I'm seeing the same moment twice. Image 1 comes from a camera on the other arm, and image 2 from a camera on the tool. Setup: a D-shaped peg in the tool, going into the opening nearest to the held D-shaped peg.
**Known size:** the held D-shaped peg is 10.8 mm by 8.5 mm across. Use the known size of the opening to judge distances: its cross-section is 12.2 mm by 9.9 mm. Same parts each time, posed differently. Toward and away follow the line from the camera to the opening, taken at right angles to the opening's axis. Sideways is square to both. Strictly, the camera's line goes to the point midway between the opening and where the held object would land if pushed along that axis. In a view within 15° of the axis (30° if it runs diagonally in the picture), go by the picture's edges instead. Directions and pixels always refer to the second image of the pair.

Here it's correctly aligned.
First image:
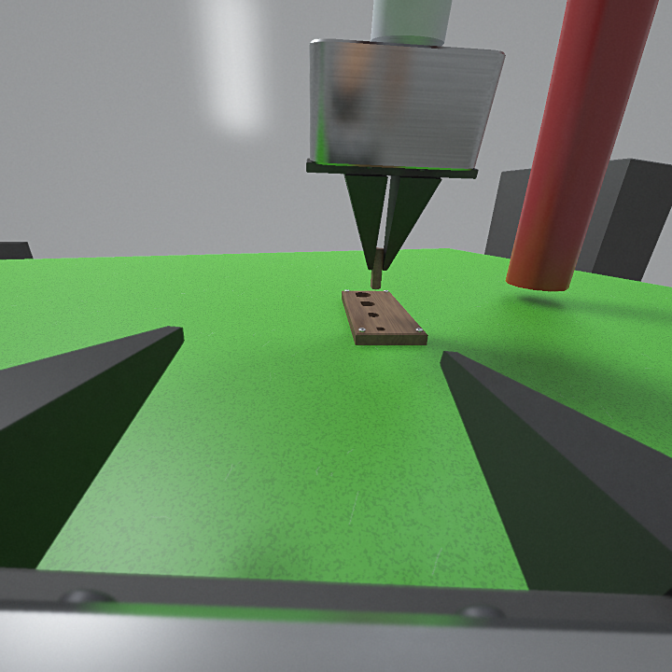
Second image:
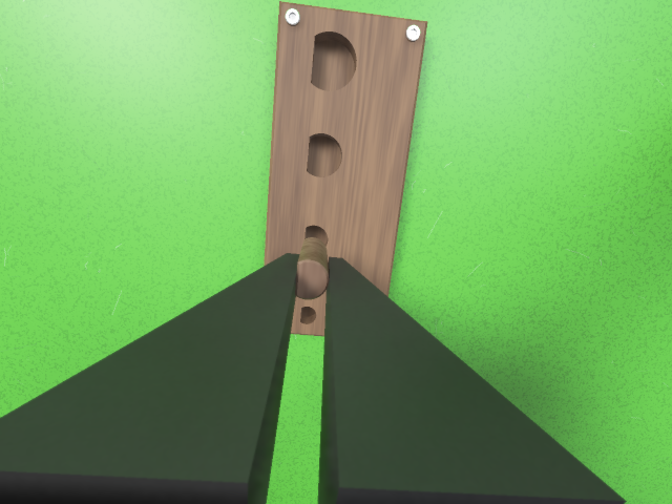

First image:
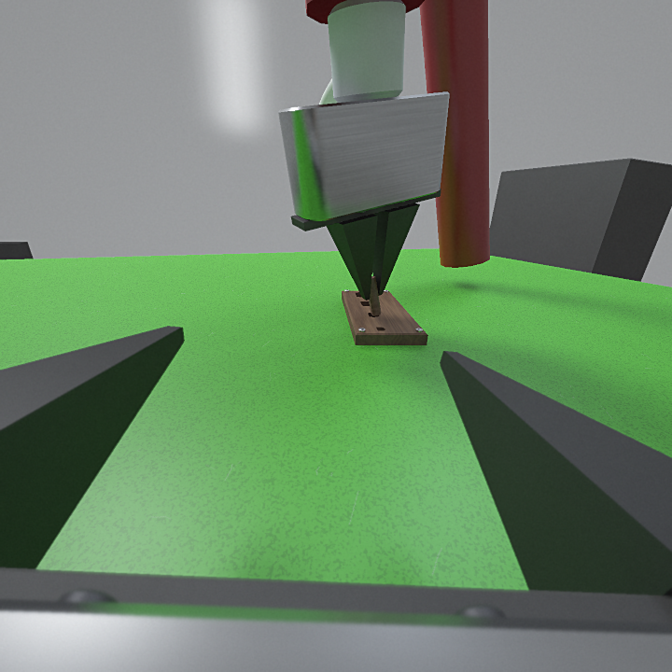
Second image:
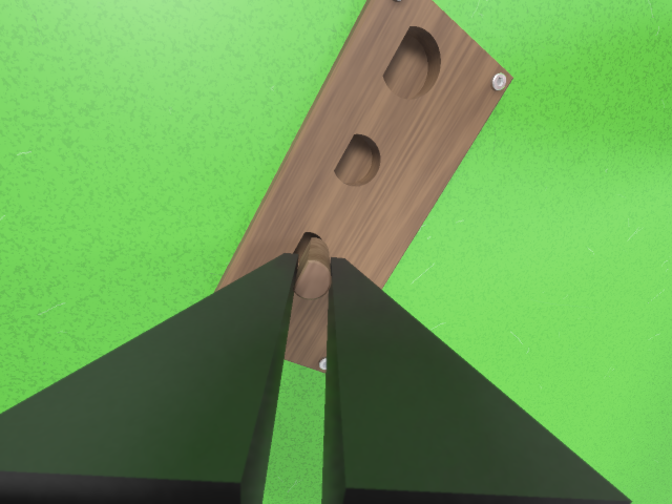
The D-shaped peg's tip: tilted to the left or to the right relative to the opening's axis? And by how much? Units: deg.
Right, 8°
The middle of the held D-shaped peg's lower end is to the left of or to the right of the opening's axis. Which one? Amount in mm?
Right, 1.3 mm
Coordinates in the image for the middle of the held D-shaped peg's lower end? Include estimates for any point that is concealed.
(313, 252)
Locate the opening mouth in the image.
(307, 248)
